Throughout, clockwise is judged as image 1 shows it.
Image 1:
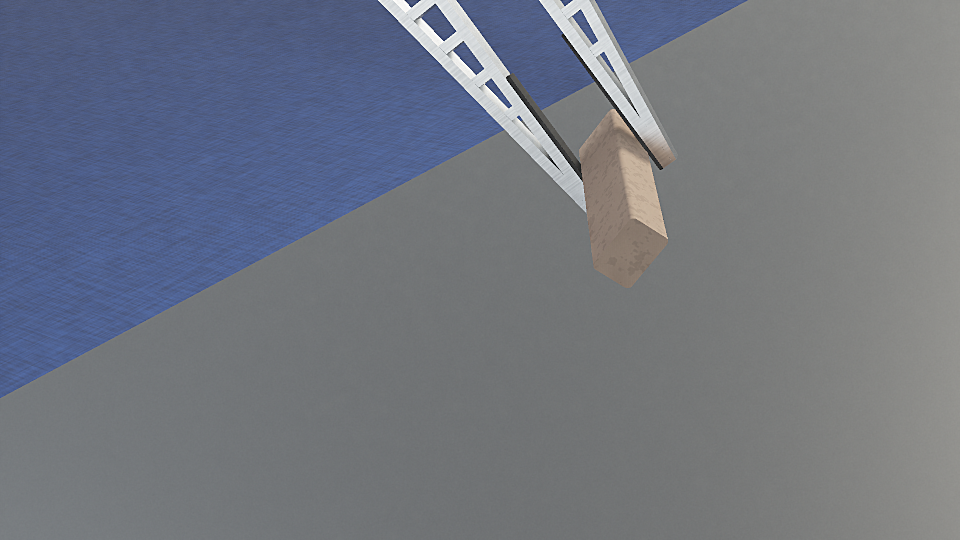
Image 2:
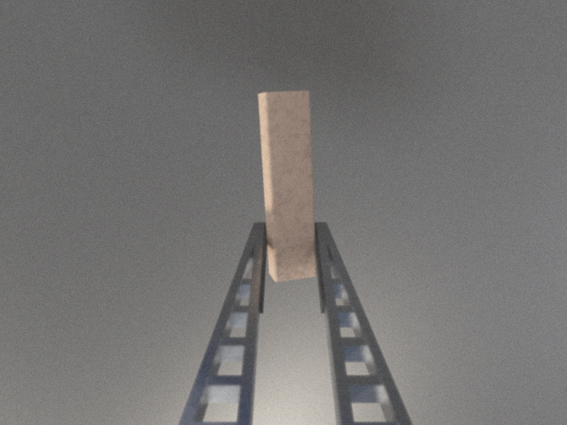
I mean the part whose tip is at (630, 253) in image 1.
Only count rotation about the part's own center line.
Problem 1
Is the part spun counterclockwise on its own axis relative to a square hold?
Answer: Yes

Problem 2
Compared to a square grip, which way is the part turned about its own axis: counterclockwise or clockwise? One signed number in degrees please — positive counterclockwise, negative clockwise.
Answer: +16
